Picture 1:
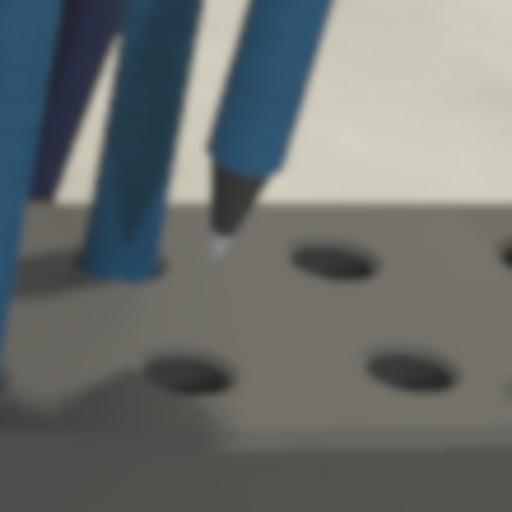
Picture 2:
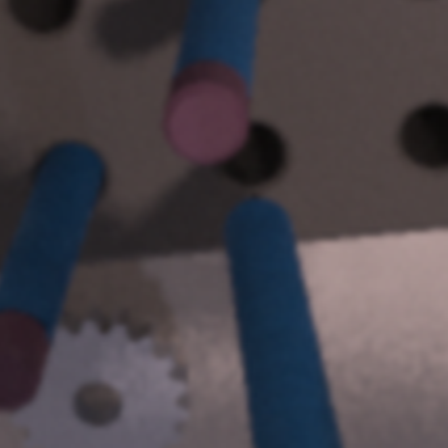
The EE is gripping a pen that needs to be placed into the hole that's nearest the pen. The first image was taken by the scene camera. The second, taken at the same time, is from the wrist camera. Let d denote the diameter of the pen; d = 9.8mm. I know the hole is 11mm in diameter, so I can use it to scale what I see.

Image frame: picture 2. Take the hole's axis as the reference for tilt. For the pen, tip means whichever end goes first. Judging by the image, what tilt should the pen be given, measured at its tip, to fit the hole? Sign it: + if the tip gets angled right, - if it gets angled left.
5°
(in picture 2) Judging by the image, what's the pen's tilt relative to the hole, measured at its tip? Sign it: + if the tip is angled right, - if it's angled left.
-5°
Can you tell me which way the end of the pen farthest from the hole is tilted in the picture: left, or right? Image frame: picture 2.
Right
